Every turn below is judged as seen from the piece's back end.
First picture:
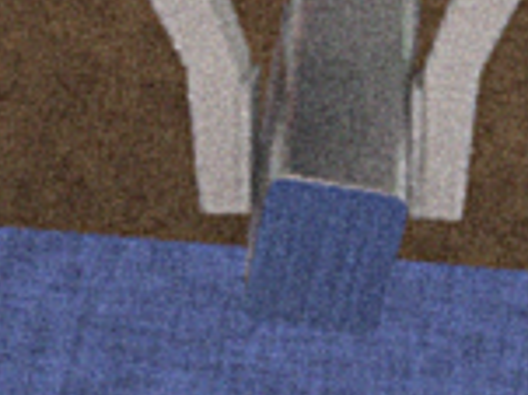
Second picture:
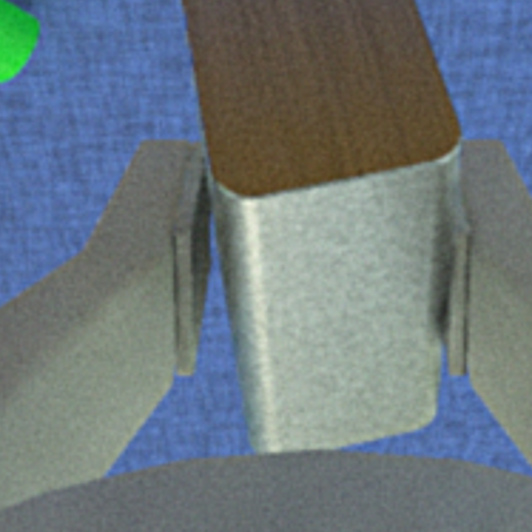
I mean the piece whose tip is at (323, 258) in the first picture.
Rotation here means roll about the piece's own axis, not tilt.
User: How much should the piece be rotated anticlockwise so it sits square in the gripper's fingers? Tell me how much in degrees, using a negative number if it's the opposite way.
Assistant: -12

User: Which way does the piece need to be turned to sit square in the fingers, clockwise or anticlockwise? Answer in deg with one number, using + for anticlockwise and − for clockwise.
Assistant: -12

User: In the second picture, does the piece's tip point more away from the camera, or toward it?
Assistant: Away
